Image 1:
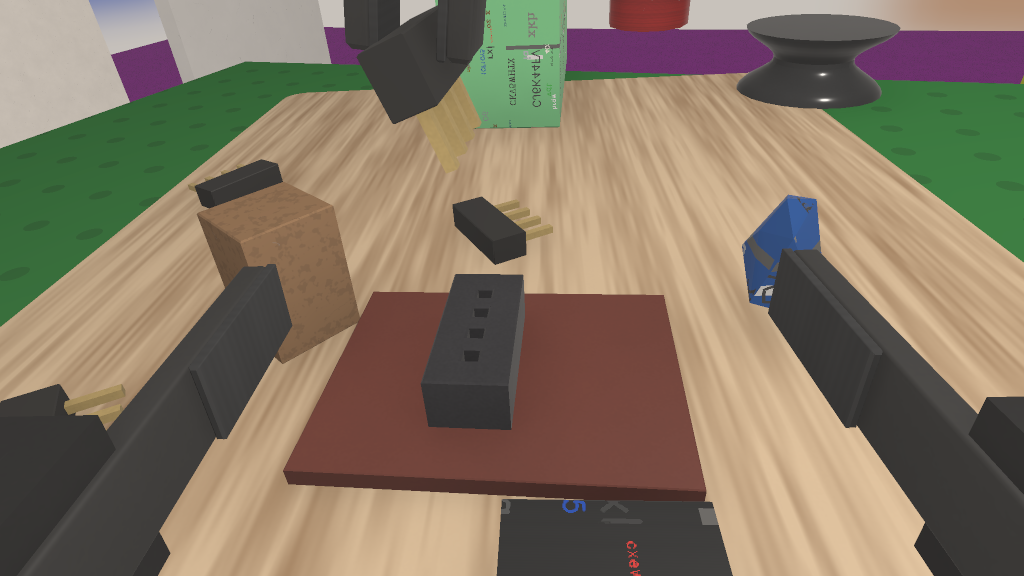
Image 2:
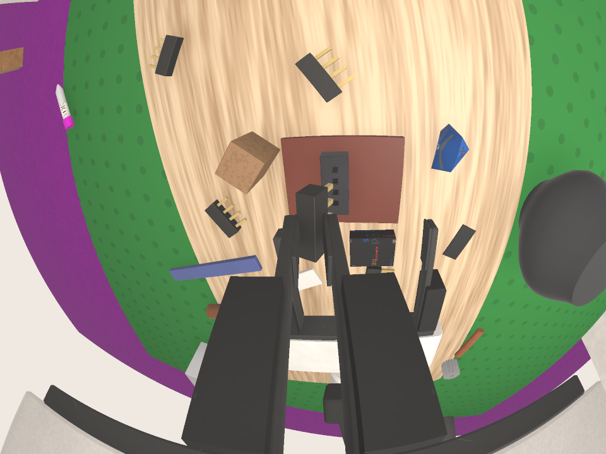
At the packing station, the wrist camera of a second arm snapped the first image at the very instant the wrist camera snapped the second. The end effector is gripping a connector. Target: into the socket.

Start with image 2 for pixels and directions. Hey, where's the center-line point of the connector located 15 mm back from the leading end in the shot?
(316,220)
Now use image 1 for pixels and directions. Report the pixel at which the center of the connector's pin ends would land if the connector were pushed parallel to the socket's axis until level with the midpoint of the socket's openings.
(480,309)
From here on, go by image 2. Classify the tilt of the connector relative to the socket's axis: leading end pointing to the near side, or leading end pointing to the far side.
near side
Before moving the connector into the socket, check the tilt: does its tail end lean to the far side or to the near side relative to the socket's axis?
far side
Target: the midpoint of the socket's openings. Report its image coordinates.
(335,187)
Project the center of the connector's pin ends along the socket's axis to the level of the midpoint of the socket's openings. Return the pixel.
(334,180)
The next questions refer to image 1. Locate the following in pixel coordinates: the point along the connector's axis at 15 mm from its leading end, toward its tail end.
(431,75)
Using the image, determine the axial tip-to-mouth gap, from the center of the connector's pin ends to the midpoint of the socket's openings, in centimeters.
4.1
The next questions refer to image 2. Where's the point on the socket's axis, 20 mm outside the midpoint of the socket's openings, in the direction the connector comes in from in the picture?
(333,199)
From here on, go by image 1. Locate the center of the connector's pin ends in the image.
(465,145)
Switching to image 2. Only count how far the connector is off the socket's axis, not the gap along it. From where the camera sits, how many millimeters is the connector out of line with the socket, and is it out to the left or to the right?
1 mm, to the left
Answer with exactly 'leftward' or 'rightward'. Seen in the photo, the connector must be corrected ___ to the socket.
rightward
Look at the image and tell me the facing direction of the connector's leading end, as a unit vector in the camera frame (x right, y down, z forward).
[0.52, -0.46, 0.72]
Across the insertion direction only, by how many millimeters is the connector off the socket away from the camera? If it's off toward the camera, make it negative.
-5 mm
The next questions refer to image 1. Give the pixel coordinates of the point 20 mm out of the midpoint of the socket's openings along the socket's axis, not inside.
(470,247)
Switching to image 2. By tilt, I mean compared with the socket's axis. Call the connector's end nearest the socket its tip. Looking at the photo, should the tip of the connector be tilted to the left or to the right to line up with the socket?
To the left.
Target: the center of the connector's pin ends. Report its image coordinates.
(330,207)
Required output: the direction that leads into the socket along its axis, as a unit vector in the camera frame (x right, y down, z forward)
[0.18, -0.51, 0.84]
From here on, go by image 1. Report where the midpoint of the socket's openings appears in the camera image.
(477,321)
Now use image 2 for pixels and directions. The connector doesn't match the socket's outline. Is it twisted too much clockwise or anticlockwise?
clockwise
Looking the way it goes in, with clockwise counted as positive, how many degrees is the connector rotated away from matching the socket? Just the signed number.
+2
